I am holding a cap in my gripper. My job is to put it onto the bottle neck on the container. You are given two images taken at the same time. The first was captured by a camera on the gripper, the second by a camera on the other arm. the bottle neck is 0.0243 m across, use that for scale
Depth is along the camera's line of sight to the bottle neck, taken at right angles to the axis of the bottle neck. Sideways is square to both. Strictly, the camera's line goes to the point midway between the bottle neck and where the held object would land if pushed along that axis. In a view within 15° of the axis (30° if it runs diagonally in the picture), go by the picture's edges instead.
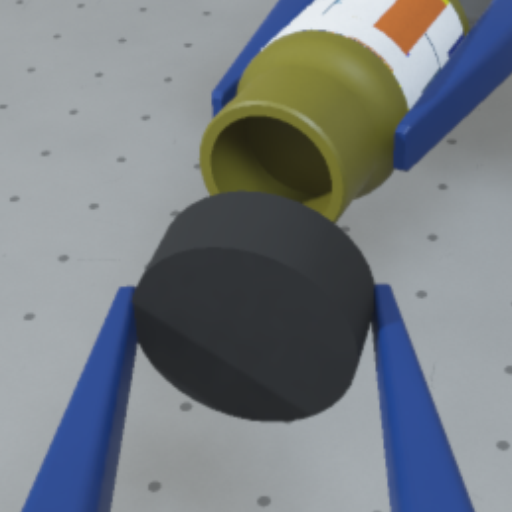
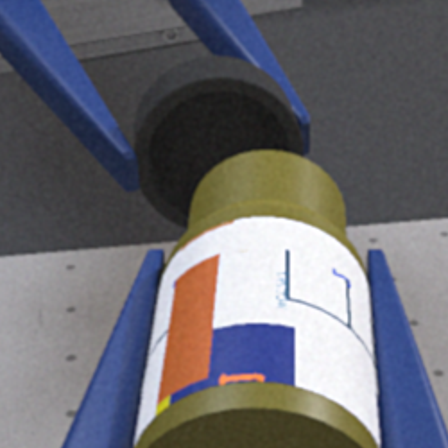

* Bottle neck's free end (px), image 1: (270, 175)
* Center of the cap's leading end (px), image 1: (267, 279)
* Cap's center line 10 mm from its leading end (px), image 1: (246, 330)
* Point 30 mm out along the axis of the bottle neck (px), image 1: (178, 280)
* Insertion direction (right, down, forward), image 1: [0.37, -0.46, 0.81]
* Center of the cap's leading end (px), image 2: (219, 158)
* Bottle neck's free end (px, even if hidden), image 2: (268, 215)
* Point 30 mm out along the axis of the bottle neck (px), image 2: (272, 122)
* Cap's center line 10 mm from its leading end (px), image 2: (215, 136)
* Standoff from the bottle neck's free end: 22 mm
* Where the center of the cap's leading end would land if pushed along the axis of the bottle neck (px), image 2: (211, 229)
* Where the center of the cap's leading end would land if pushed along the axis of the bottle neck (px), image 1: (326, 203)
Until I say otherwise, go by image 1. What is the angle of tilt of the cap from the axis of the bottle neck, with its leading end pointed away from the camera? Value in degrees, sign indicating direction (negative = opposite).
-2
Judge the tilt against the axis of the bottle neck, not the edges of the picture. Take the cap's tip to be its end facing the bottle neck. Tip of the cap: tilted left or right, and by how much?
Left by 10°
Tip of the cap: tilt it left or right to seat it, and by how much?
Right by 10°
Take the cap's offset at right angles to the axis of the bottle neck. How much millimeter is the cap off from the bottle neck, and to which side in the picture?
9 mm to the right
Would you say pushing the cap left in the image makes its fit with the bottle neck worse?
No
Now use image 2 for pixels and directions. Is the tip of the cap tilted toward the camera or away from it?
toward
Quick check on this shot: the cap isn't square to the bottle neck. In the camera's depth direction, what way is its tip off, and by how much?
Toward the camera, 8°
